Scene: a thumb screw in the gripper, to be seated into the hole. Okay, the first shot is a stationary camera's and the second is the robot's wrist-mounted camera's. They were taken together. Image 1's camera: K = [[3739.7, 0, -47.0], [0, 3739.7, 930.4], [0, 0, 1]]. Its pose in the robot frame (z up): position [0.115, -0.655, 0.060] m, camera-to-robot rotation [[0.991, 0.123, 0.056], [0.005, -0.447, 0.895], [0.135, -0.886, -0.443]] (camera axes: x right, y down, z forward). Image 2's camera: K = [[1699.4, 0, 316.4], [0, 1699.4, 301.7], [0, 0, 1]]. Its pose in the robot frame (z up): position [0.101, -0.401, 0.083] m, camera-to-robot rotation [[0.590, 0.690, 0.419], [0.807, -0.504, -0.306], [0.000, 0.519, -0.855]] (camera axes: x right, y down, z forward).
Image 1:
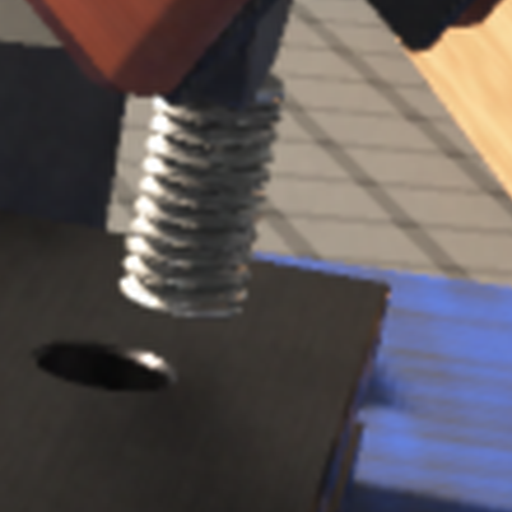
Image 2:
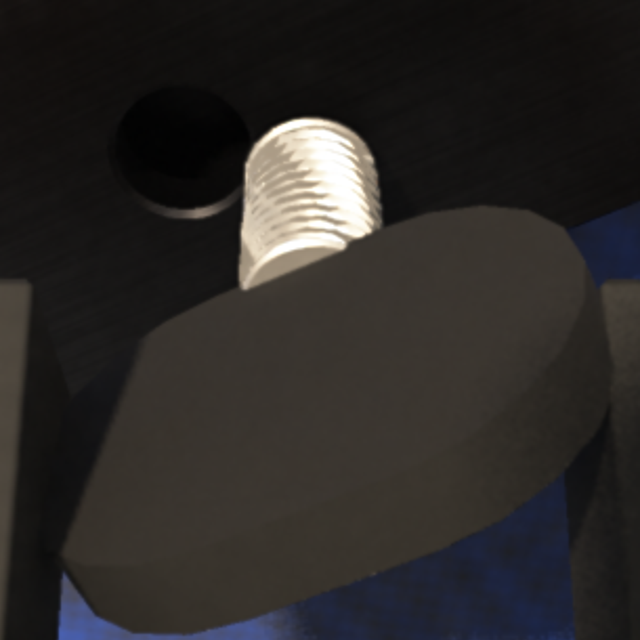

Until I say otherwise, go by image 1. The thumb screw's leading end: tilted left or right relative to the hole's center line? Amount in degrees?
left, 1°
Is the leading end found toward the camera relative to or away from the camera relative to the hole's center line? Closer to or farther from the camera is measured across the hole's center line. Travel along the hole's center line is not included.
away
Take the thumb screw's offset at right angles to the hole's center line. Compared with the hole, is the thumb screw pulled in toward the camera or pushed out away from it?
Pushed out
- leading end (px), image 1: (181, 300)
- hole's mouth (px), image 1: (104, 366)
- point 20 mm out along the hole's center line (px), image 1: (156, 42)
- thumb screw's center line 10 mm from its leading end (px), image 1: (211, 143)
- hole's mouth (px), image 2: (183, 152)
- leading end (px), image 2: (311, 175)
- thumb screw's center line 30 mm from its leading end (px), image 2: (318, 495)
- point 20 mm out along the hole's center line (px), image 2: (156, 328)
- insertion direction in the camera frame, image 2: [0.00, -0.52, 0.86]
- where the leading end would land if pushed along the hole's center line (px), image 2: (311, 153)
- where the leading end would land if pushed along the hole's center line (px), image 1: (174, 345)
